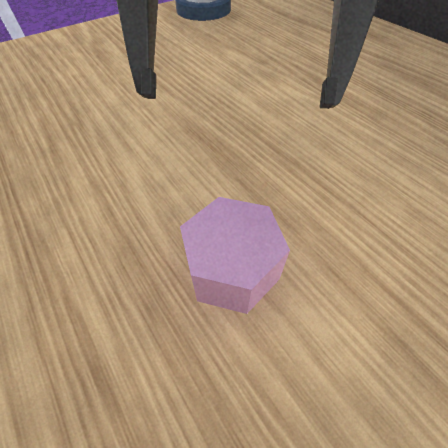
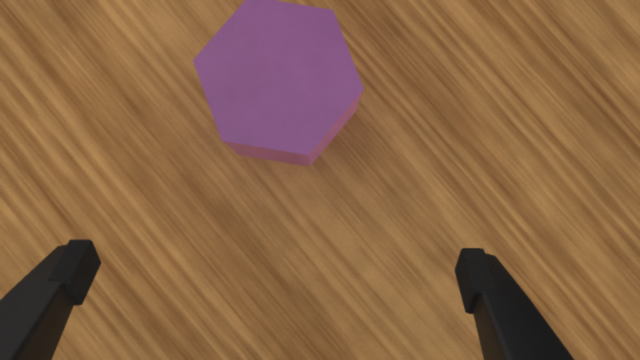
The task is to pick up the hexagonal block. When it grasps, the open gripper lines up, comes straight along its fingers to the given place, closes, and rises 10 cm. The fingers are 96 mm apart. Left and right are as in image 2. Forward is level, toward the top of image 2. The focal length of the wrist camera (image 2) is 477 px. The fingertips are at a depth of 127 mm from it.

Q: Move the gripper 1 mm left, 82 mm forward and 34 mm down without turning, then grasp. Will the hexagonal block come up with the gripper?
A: No.
